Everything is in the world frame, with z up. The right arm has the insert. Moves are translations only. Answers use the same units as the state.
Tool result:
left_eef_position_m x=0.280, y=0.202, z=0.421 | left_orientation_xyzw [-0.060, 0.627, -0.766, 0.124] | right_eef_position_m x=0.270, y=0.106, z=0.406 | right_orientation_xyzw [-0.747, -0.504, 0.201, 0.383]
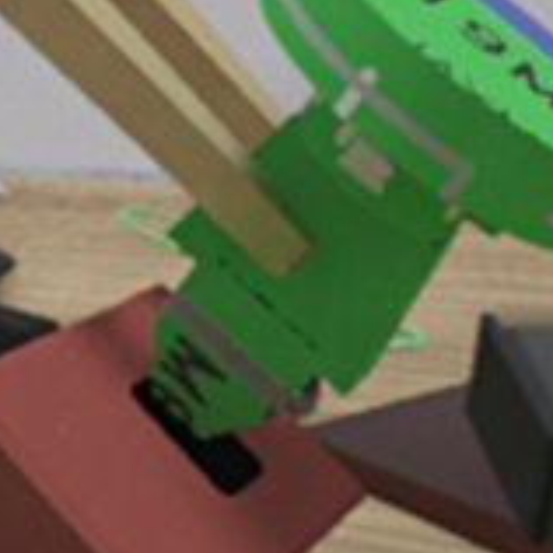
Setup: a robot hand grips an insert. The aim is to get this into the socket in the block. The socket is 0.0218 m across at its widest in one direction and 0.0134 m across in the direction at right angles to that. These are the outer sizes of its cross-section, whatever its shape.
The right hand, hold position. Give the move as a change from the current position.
x=0.000, y=0.000, z=0.000
